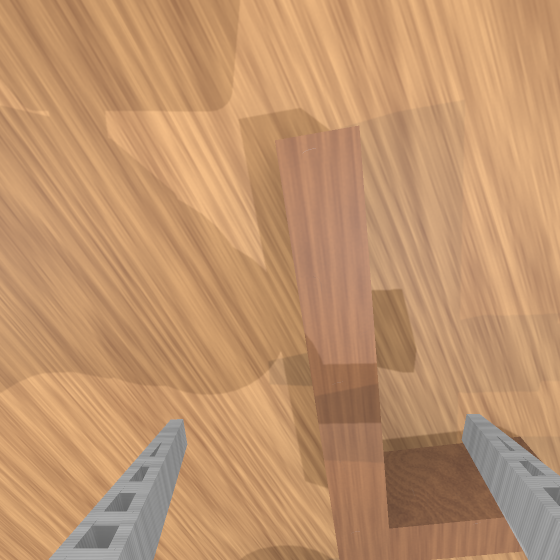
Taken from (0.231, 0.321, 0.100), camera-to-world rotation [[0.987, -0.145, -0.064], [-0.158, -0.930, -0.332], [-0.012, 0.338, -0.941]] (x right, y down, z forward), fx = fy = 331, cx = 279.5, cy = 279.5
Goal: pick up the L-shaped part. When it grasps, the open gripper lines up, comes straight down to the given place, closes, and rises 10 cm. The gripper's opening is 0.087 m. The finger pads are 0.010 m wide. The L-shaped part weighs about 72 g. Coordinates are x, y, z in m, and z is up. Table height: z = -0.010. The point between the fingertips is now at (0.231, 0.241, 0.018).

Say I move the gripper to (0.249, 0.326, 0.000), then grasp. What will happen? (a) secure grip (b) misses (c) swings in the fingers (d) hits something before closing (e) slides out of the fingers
a
